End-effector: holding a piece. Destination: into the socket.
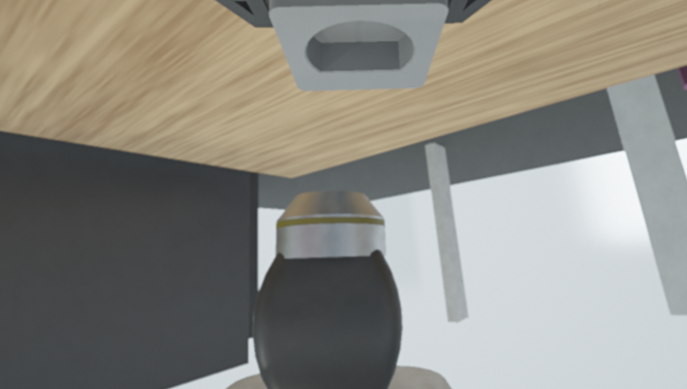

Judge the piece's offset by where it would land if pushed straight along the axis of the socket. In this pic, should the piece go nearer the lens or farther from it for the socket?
Nearer

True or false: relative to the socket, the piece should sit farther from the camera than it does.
False

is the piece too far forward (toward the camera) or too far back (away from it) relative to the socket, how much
too far back, 3.7 mm

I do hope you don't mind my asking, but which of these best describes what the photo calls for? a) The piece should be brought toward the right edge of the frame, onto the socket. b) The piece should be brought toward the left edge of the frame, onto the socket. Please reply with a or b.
a
